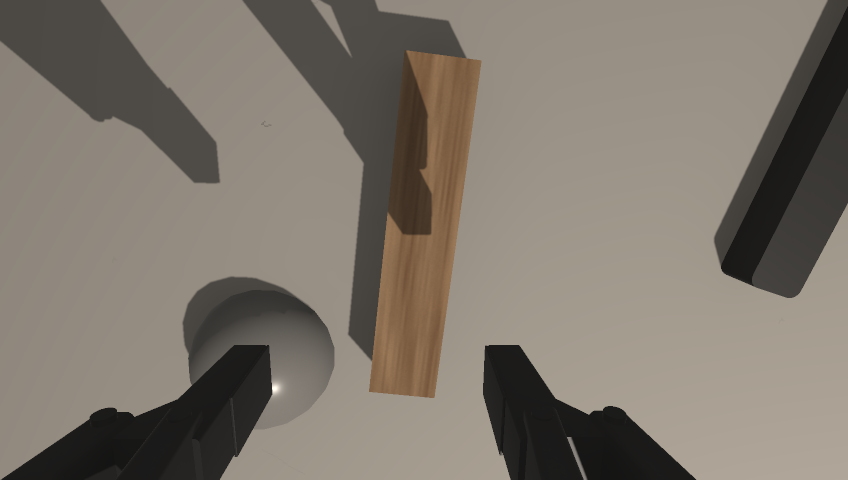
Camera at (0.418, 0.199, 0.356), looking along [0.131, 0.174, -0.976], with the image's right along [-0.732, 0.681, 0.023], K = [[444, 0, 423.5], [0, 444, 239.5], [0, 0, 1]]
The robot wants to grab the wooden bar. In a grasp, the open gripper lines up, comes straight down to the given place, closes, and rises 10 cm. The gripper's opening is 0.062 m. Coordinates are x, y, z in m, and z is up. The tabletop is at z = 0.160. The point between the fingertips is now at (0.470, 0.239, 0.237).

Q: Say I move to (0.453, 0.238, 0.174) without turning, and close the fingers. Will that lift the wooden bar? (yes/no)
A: yes

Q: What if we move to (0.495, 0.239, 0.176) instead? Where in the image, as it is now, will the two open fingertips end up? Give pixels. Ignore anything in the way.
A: (276, 334) and (420, 334)

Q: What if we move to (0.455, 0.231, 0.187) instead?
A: (322, 267) and (479, 268)

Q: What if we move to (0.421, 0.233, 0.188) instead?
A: (387, 211) and (548, 212)

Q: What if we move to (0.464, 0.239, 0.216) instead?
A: (302, 326) and (487, 327)

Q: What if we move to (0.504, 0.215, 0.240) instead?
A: (123, 391) and (341, 390)

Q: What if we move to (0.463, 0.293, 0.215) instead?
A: (415, 425) and (586, 424)
